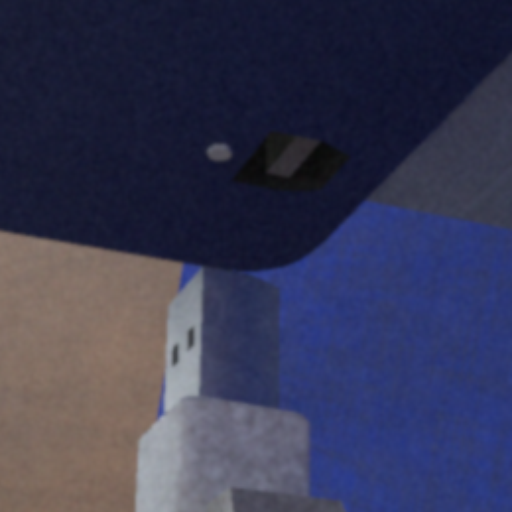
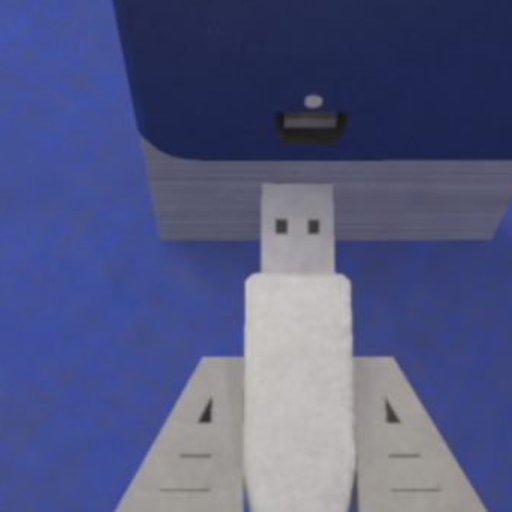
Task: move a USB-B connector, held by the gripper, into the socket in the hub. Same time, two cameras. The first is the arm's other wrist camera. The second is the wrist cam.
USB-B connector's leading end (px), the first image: [226, 291]
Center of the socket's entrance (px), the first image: [293, 165]
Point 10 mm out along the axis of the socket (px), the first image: [296, 268]
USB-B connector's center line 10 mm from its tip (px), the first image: [223, 403]
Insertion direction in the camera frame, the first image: [0.00, -0.92, 0.39]
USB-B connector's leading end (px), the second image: [296, 196]
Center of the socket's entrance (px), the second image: [310, 128]
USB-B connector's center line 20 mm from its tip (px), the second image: [297, 360]
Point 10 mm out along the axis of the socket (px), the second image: [312, 201]
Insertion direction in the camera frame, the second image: [0.00, -0.92, 0.39]
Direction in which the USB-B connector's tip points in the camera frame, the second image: [0.01, -0.91, 0.42]
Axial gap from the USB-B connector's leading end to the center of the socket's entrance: 12.1 mm
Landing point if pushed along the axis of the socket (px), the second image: [294, 105]
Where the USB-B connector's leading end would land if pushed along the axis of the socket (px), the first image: [224, 165]
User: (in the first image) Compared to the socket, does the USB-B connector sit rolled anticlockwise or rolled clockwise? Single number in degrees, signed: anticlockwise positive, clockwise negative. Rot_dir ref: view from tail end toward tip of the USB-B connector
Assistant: +0.1
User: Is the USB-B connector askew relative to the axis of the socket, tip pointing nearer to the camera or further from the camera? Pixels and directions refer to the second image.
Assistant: Further
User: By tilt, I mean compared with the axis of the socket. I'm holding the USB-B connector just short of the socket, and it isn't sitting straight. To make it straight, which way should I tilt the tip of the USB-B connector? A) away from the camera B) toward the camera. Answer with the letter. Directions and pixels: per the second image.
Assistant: B
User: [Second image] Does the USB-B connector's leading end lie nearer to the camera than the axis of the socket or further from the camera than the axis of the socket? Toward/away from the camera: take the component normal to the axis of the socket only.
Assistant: Nearer
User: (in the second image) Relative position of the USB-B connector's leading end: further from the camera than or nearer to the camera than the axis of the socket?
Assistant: Nearer
